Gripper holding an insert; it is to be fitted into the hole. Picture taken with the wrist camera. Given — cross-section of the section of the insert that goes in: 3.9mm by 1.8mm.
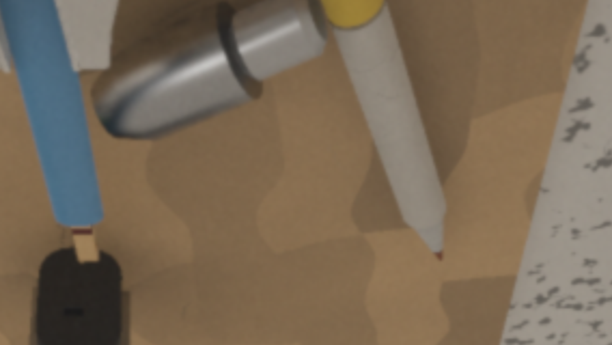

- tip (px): [88, 257]
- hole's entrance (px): [73, 311]
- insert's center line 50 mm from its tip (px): [48, 79]
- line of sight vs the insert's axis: 33°
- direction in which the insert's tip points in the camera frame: [-0.02, 0.40, 0.92]
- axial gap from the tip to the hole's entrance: 21.5 mm
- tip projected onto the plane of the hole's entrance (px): [88, 310]

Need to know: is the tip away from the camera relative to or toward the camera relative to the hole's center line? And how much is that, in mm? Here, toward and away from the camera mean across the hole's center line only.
away, 0.2 mm

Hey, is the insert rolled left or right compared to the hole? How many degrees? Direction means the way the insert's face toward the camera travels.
Hard to tell from this view: probably between 21° left and 13° right. I'd look again from closer, or from another side.

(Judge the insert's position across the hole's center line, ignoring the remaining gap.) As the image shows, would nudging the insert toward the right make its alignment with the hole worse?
Yes

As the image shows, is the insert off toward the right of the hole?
Yes

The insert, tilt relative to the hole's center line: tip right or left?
right
